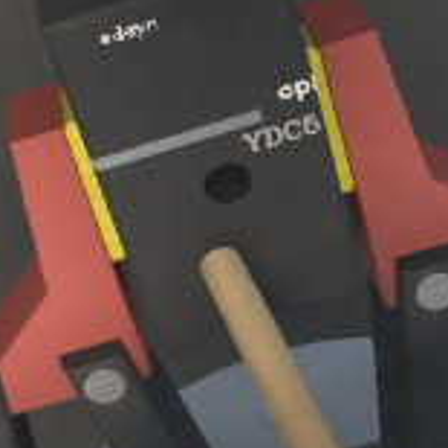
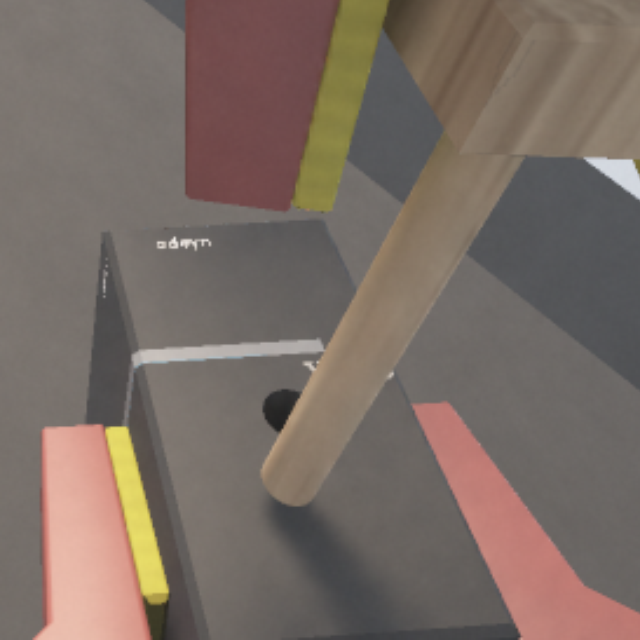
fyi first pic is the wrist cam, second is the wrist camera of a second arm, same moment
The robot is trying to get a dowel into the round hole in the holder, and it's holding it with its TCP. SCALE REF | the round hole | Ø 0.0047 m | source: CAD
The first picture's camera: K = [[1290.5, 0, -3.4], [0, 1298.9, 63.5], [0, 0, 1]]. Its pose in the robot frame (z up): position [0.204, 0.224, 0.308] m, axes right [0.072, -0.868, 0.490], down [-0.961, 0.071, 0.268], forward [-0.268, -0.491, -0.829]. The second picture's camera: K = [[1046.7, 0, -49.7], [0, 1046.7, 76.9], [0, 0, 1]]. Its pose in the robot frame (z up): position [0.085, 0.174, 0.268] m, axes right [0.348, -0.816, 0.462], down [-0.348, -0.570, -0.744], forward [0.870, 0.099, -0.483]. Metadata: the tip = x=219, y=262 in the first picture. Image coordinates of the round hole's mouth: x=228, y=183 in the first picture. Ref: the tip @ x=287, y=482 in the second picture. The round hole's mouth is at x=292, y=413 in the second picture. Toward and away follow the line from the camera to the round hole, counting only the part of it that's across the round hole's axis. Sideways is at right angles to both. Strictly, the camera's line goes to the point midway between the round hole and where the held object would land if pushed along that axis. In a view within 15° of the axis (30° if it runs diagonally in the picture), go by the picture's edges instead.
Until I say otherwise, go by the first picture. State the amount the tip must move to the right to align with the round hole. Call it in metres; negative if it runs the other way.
0.003
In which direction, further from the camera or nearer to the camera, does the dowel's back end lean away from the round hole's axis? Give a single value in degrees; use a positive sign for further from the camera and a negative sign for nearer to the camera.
2
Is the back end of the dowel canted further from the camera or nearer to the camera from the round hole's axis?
further
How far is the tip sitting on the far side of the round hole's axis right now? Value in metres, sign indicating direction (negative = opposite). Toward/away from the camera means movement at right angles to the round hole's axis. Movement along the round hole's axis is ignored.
0.007
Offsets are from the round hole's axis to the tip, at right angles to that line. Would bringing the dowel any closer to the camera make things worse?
No
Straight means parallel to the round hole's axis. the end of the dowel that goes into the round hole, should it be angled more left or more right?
right
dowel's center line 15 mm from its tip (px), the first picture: x=274, y=371
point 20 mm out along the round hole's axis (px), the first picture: x=277, y=327
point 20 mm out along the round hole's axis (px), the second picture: x=341, y=244
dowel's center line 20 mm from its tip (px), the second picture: x=383, y=317
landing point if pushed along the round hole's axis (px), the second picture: x=282, y=497
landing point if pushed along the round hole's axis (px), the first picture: x=215, y=248
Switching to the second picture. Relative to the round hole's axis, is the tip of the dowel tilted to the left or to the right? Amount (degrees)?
left, 7 degrees
